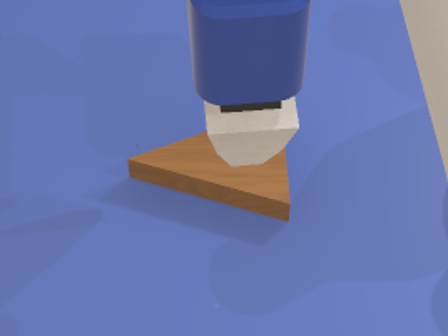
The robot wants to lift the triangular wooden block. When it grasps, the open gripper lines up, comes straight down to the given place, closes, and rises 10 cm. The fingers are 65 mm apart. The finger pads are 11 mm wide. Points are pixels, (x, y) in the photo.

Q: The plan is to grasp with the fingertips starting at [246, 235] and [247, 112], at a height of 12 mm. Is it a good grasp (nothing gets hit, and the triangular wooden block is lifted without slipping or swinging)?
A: Yes
